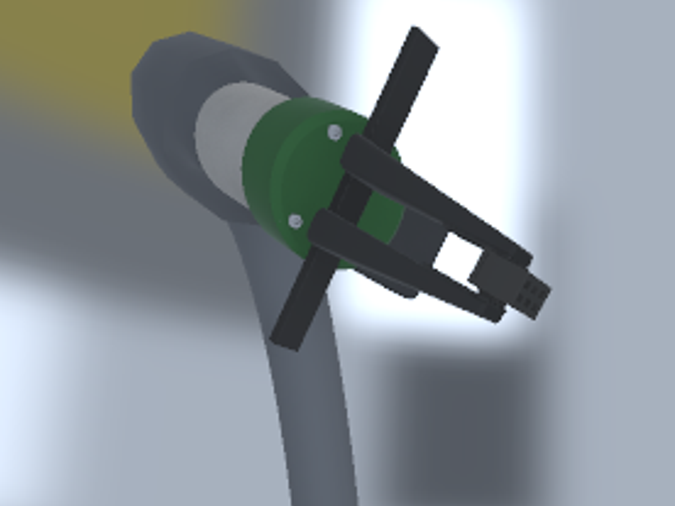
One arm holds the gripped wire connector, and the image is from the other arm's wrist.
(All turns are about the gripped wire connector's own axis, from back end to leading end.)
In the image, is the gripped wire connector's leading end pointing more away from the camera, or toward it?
toward
